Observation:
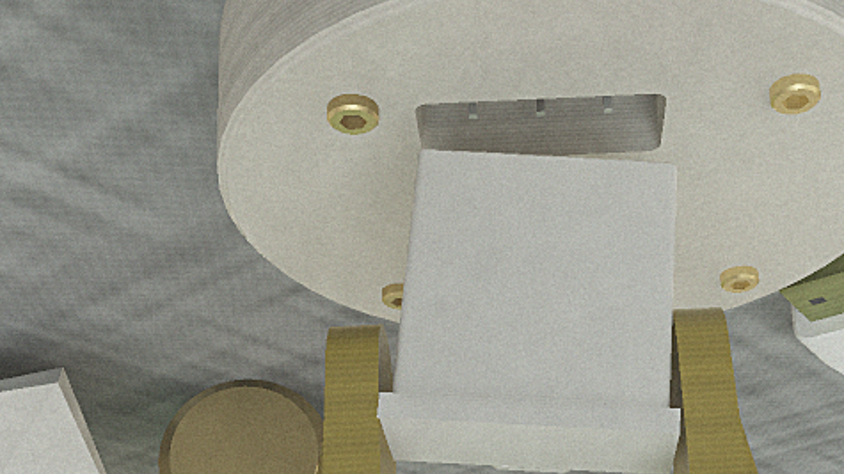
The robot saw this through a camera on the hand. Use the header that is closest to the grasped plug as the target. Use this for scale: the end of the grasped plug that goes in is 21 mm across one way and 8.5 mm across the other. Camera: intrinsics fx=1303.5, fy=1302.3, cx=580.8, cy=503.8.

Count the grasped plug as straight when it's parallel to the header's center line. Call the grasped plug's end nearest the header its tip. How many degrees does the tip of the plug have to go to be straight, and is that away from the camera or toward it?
3°, toward the camera
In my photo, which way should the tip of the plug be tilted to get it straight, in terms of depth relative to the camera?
Toward the camera
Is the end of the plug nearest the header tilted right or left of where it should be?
right
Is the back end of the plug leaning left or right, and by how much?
Left, 7°
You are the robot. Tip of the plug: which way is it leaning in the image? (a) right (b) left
a
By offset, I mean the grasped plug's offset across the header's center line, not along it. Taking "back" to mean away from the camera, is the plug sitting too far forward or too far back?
too far forward
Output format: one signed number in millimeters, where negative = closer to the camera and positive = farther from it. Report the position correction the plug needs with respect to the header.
4.2
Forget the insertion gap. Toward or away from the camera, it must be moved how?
Away from the camera
